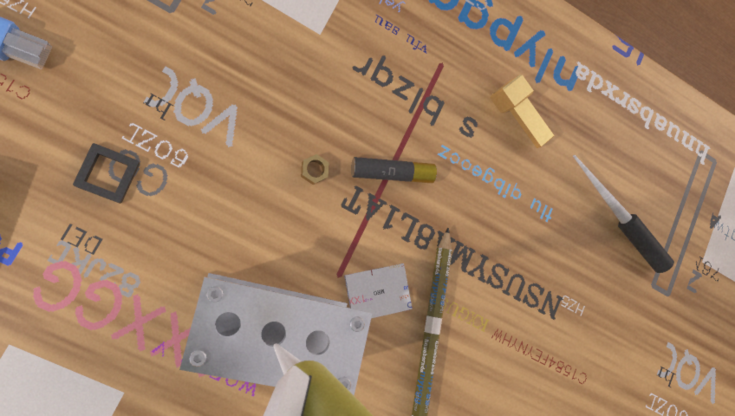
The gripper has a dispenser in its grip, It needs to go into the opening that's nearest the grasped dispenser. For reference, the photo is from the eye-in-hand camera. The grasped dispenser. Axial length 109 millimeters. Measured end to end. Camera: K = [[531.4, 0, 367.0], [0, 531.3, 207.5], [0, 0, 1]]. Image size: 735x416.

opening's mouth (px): [273, 333]
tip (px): [275, 346]
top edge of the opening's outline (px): [273, 321]
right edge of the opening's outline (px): [286, 333]
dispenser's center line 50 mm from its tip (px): [308, 388]
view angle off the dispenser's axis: 16.0 deg
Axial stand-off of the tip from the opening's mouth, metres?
Can't tell exactly when looking along the axis: probably 0.0070 to 0.0300 m. A look from the side would help.
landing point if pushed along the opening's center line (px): [270, 335]
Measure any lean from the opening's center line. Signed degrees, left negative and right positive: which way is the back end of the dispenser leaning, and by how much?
+4.5°
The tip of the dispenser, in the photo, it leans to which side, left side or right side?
left
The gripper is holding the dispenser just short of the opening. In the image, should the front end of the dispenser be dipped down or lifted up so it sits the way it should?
down
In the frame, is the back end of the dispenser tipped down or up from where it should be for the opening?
down
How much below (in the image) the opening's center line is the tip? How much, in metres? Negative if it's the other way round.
0.0004
